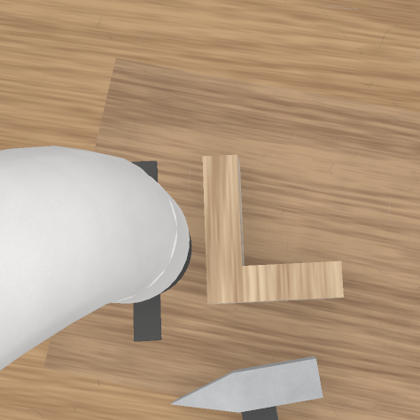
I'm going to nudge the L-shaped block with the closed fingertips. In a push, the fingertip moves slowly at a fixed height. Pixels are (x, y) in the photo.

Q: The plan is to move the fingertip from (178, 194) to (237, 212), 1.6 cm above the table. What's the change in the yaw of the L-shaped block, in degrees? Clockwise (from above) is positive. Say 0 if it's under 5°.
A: 11
